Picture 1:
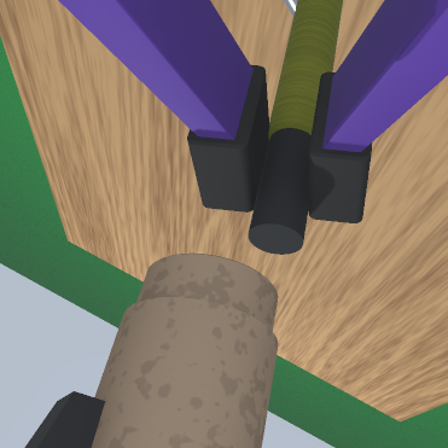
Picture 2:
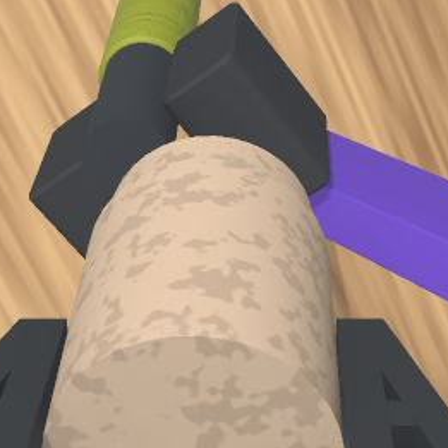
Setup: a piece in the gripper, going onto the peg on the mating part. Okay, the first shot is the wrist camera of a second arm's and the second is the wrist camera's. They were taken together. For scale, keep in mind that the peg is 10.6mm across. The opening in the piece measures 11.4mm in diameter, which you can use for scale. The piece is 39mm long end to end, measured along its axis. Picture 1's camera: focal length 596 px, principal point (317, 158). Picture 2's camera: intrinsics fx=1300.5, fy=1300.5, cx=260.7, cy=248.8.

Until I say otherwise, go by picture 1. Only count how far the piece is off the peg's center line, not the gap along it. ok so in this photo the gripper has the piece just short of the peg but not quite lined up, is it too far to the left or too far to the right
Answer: too far to the left

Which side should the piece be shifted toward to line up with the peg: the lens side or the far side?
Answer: the far side

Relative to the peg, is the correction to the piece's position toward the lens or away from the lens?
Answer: Away from the lens

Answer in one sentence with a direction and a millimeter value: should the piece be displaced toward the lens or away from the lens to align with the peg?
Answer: It should be displaced 5.3 mm away from the lens.
